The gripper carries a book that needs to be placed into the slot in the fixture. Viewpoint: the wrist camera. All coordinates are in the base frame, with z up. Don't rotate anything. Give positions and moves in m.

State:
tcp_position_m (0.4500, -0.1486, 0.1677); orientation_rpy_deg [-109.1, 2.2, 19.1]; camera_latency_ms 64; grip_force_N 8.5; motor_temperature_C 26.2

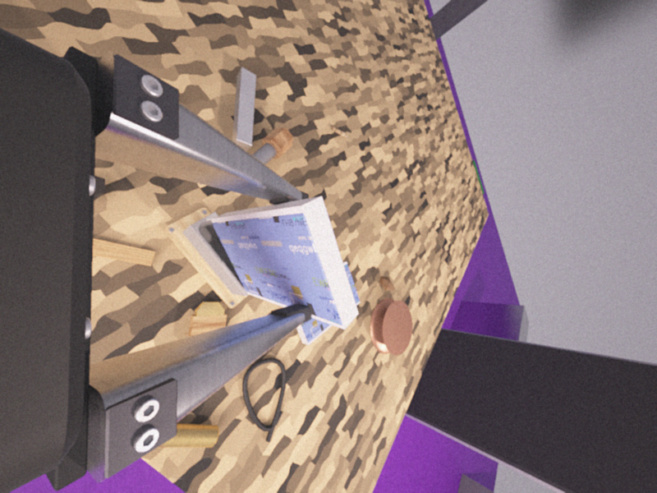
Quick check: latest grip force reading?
8.5 N
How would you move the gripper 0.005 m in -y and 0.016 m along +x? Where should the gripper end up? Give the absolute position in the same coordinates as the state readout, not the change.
(0.4660, -0.1536, 0.1677)
